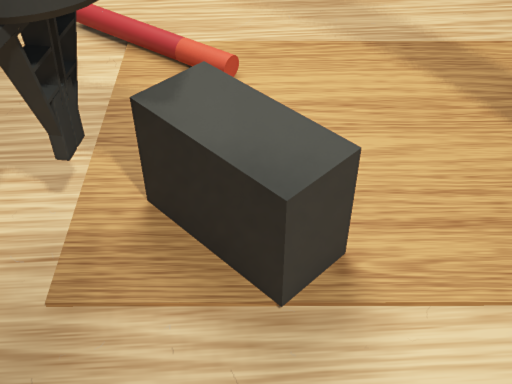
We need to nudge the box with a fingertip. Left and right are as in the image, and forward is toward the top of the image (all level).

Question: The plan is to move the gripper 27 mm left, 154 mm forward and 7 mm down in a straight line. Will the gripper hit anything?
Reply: No
